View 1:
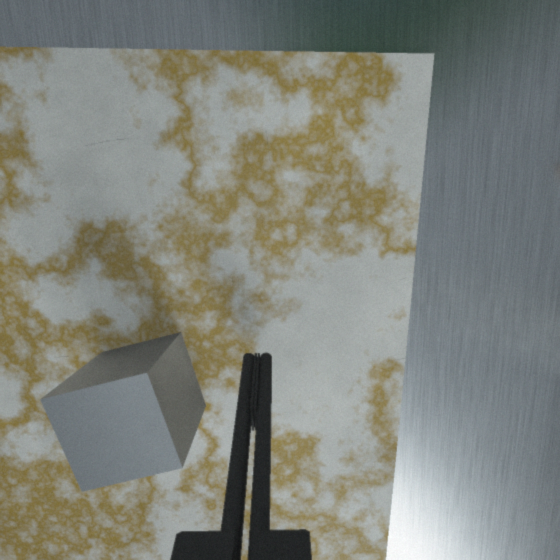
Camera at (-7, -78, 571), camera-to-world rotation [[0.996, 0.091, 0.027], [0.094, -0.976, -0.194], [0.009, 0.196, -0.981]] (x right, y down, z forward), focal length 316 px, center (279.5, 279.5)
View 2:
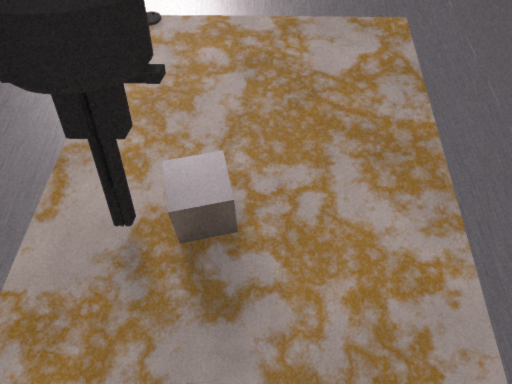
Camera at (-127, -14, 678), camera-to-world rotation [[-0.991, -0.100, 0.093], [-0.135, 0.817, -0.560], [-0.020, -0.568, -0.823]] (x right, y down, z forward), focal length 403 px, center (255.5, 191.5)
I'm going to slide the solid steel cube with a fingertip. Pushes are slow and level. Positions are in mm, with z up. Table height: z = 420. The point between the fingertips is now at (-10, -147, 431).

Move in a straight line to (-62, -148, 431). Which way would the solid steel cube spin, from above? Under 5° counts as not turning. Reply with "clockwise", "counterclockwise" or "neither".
counterclockwise

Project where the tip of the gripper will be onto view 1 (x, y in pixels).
(147, 356)

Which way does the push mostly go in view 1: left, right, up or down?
left

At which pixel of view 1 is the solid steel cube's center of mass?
(137, 403)
